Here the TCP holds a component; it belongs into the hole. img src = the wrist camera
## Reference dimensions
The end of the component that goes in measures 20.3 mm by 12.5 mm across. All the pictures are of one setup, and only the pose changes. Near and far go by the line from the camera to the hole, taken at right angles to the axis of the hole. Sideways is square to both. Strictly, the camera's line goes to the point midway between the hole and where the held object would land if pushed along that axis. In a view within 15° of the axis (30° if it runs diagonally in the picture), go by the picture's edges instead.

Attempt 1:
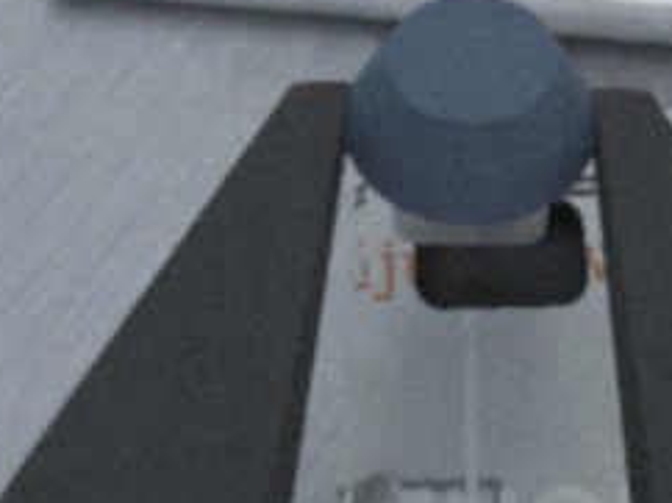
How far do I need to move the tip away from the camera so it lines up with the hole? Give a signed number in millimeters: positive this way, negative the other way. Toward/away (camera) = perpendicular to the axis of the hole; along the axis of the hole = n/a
-4
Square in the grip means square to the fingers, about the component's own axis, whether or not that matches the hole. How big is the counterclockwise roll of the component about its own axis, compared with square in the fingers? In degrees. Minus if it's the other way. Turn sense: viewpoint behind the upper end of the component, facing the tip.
1
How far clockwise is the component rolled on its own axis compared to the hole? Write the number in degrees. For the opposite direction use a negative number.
1
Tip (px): (468, 202)

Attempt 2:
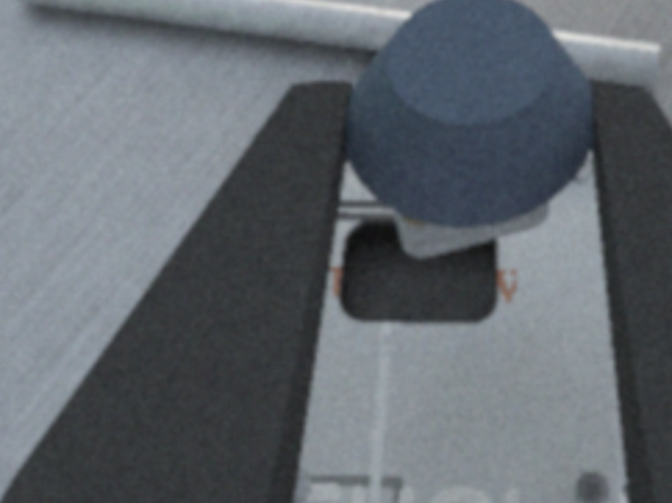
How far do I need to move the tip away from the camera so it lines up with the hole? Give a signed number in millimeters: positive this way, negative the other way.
2
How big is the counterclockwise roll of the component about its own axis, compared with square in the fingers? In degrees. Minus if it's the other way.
17
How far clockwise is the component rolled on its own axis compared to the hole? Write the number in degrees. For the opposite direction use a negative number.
-17
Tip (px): (468, 202)

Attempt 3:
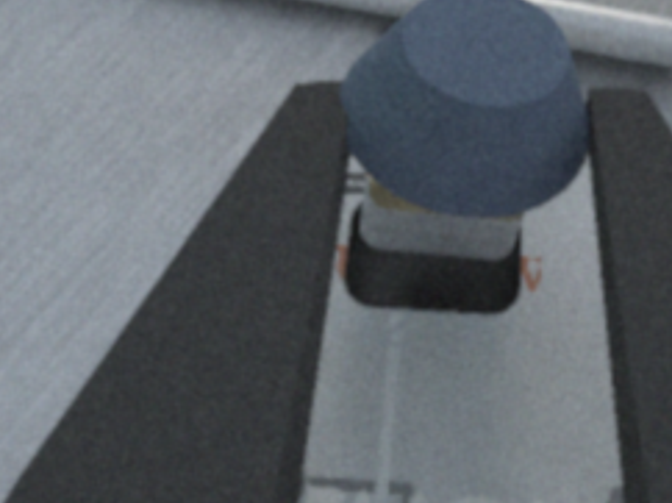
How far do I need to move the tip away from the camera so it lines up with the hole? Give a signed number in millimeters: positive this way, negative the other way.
-3
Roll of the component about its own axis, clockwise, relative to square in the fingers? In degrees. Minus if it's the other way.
-1
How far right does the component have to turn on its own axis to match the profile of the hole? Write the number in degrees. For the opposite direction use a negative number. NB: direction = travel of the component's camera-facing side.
-1
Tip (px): (437, 213)

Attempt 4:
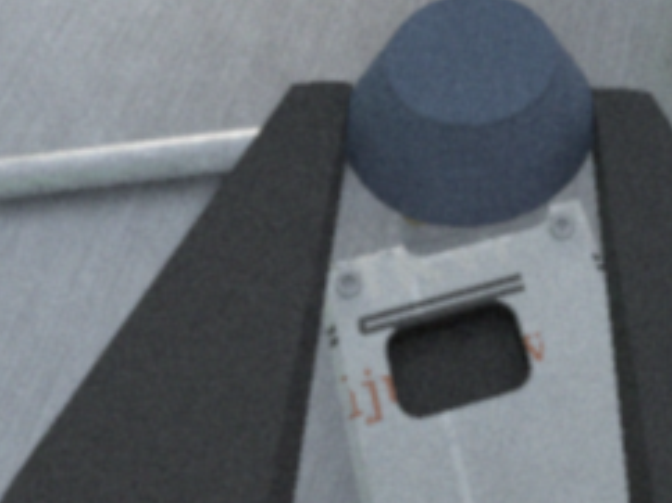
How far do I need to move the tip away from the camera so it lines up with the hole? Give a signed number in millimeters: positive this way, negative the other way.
0
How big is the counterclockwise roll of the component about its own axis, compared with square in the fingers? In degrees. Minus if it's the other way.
17
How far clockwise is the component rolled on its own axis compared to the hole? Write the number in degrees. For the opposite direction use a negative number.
0
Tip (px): (468, 202)

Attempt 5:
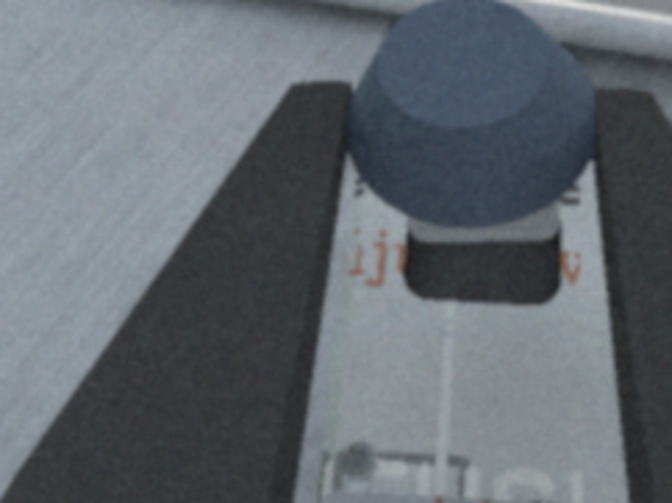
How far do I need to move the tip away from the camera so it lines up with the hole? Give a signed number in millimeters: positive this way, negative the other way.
3
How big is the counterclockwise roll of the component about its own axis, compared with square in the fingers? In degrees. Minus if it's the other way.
0
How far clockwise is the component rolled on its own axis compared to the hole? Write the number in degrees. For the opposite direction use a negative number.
-2
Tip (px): (485, 198)

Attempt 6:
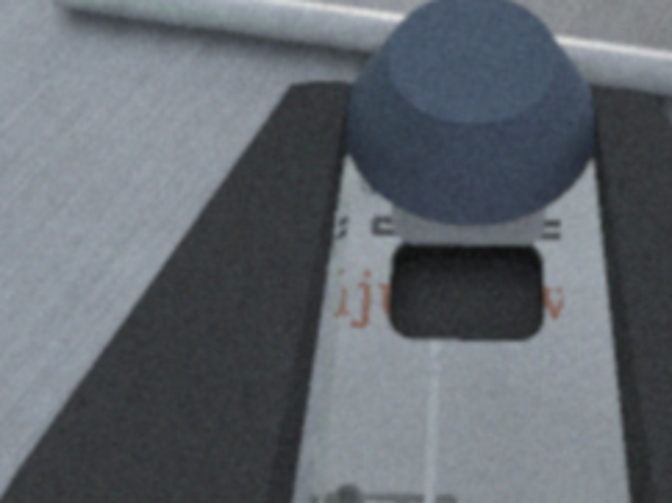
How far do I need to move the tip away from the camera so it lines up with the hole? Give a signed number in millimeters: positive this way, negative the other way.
0
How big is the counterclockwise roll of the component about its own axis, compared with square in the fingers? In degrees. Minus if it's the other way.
0
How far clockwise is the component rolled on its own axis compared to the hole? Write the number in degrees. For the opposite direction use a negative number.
0
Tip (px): (468, 202)

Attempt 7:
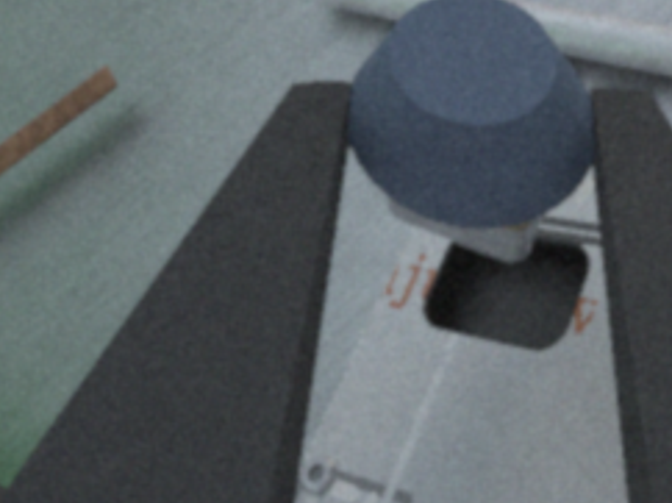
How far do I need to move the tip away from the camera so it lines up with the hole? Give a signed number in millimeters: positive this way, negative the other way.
-3
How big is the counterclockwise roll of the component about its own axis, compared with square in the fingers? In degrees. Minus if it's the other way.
-21
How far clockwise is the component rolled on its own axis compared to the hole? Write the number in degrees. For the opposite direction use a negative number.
-1
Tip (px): (469, 202)

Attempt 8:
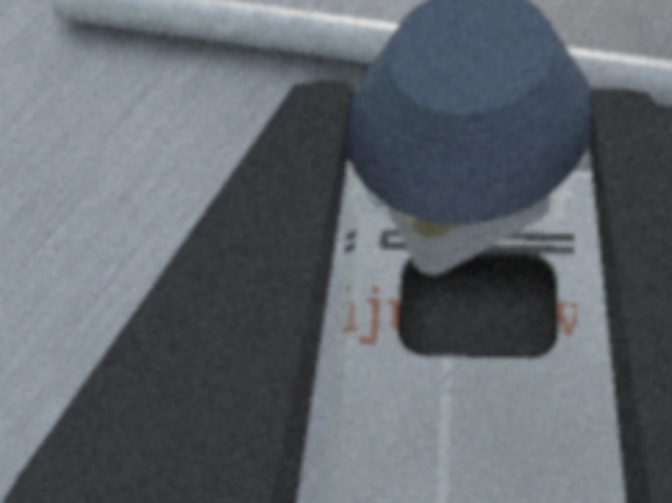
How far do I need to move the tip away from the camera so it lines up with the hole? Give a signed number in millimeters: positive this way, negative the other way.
-2
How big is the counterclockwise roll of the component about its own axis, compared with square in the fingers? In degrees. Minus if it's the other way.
31
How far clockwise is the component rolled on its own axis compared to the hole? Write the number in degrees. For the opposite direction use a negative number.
-31
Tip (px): (469, 210)
